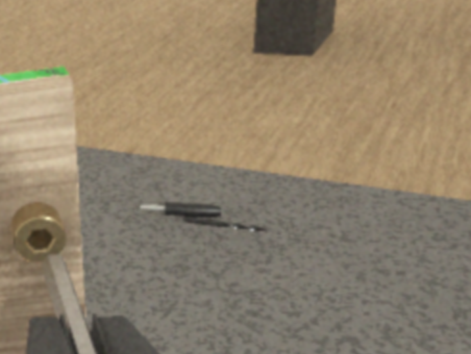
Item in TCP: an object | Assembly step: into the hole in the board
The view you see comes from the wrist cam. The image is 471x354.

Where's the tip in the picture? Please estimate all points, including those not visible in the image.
(53, 263)
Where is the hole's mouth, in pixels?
(40, 240)
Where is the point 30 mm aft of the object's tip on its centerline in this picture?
(73, 325)
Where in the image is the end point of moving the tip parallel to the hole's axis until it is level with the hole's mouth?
(50, 254)
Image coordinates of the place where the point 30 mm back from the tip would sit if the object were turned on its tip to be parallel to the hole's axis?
(70, 324)
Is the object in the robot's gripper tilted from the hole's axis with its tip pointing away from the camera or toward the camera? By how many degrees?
Toward, 1.3°
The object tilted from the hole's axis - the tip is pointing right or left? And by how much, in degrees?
Left, 1.2°
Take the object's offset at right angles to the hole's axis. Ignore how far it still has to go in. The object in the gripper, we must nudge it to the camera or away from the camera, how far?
To the camera, 5.5 mm.
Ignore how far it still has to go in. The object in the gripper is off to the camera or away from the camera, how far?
Away from the camera, 5.5 mm.
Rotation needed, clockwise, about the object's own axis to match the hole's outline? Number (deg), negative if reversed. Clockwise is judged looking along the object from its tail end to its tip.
-7.2
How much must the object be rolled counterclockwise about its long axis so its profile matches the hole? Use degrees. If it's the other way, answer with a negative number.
7.2
